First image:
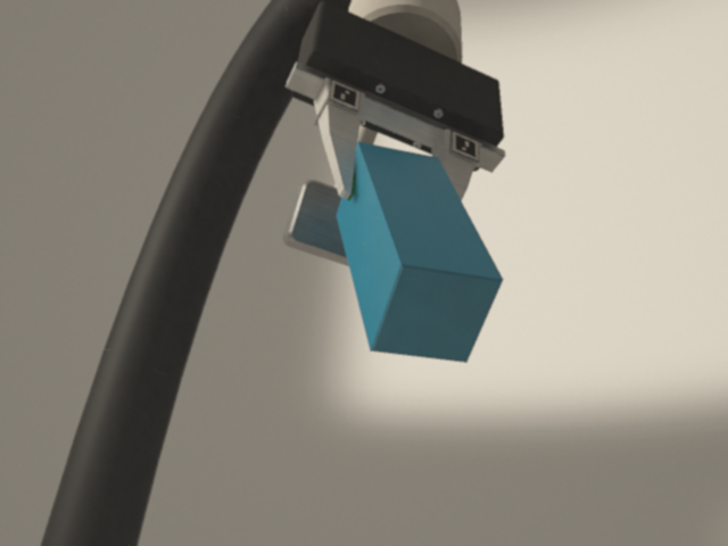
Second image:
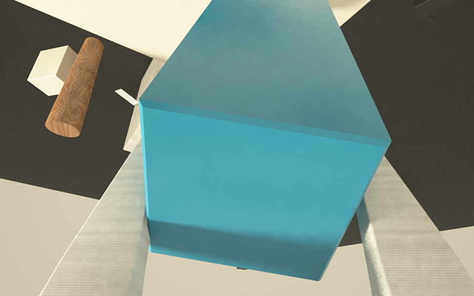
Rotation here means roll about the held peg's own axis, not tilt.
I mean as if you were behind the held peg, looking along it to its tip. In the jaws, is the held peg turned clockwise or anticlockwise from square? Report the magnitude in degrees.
clockwise, 9°
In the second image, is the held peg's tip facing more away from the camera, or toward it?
away
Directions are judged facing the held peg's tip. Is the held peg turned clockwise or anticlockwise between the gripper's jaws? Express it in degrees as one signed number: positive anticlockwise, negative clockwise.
9
